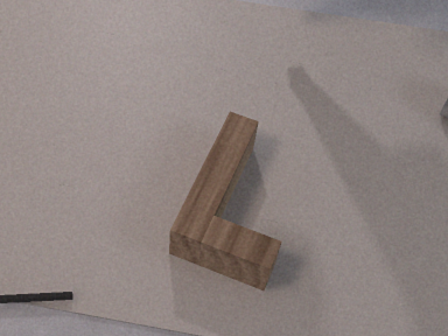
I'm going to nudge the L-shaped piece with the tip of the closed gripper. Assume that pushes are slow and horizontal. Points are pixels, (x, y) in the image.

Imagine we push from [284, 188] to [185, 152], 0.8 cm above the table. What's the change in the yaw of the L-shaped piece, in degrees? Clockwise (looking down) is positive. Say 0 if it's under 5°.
-38
